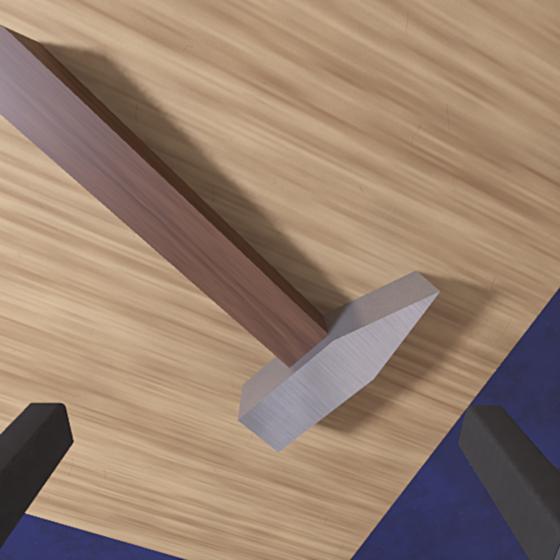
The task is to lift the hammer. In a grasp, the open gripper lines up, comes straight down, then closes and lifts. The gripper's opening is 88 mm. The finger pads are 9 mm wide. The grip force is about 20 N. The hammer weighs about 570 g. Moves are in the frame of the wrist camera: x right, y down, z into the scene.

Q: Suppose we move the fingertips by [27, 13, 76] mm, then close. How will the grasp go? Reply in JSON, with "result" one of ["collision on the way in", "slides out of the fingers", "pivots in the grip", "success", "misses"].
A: {"result": "misses"}

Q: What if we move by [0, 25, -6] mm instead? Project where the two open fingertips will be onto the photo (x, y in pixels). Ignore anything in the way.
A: [55, 554] and [474, 554]
